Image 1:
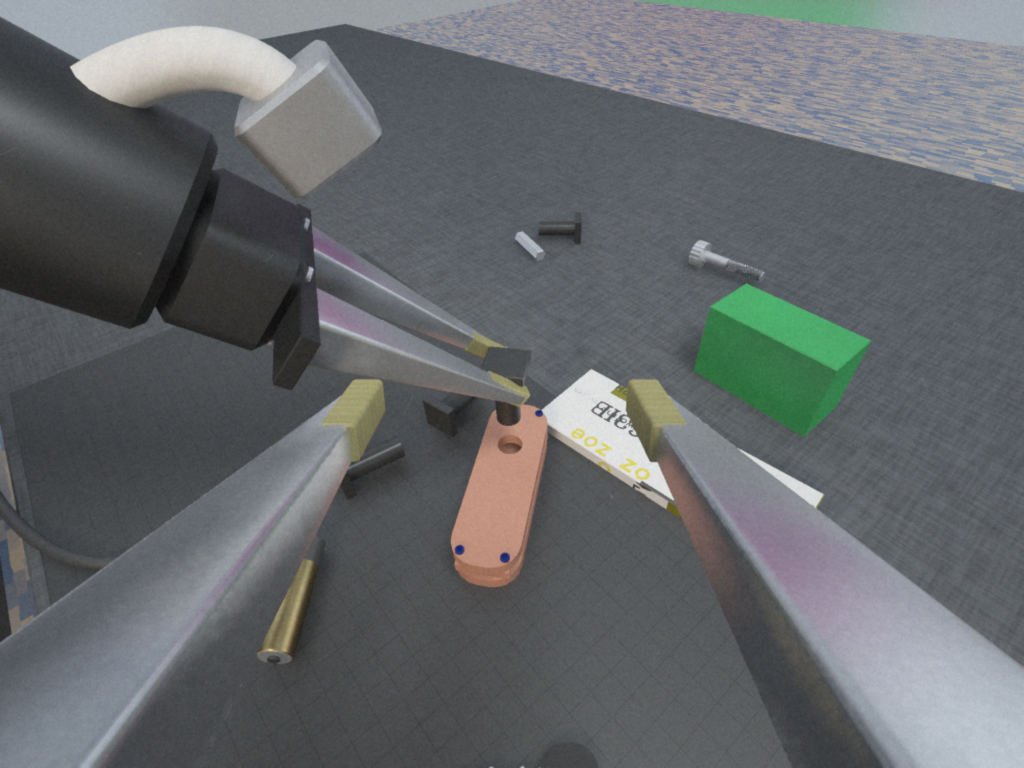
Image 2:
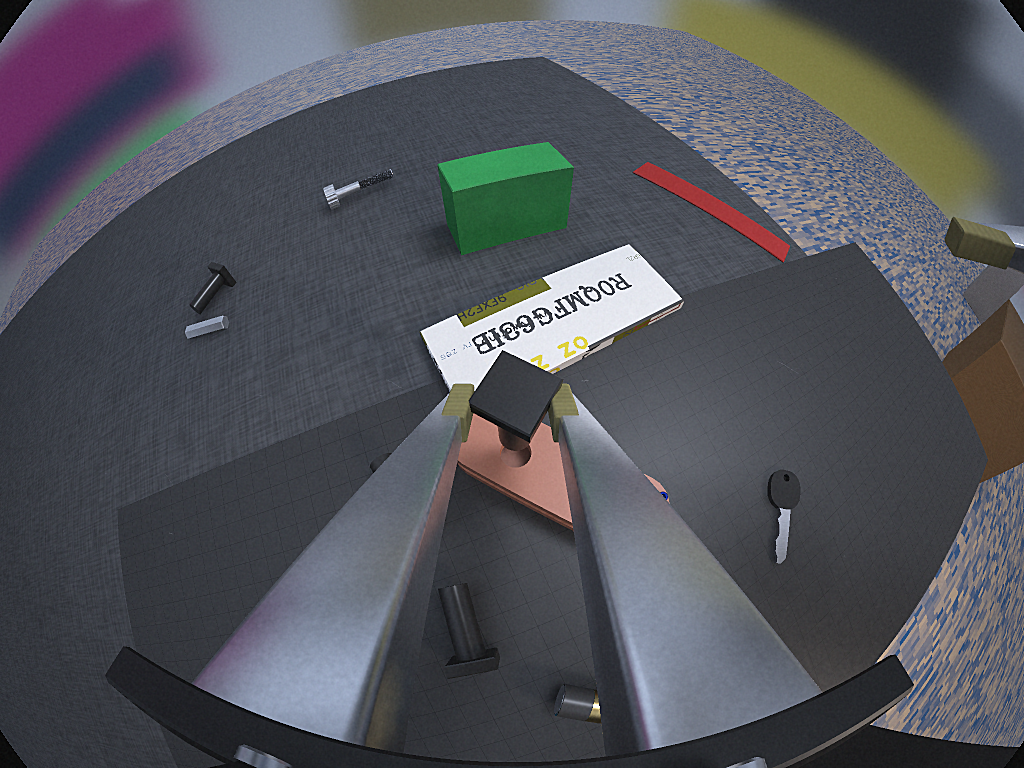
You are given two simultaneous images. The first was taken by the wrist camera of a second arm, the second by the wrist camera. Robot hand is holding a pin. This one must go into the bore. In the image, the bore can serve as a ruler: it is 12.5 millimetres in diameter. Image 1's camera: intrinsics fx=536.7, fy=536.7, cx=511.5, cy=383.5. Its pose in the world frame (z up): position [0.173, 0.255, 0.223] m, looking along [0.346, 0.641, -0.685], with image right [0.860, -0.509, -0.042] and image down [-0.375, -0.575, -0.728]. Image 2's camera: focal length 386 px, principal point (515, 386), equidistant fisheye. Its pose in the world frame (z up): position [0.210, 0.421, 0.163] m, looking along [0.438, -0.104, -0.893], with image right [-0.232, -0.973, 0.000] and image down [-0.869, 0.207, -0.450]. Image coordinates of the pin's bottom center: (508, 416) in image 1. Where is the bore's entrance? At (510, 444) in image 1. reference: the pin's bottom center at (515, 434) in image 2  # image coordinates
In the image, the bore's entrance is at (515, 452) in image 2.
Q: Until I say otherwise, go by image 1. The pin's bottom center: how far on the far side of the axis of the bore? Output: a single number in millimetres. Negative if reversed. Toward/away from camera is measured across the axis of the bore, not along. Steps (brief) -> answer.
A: Image 1: bottom at (508, 416), bore at (510, 444)
Image 2: bottom at (515, 434), bore at (515, 452)
Let g be the gap along the axis, d the offset away from image 1's camera, and s the offset to the right in image 1
s ≈ 0.3 mm
In image 1 it looks 13.0 mm out along the axis: 0.65 g + 0.76 d = 13.0
In image 2 it looks 0.0 mm across the axis (right is positive): -0.97 d + 0.24 s = 0.0
Solving: g = 19.9 mm, d = 0.1 mm
Answer: 0.1
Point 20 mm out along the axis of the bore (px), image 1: (508, 417)
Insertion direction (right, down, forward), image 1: [0.04, 0.73, 0.68]
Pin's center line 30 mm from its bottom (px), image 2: (515, 398)
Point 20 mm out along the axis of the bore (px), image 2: (515, 435)
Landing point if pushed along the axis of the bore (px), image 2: (515, 451)
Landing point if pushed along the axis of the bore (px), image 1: (510, 444)
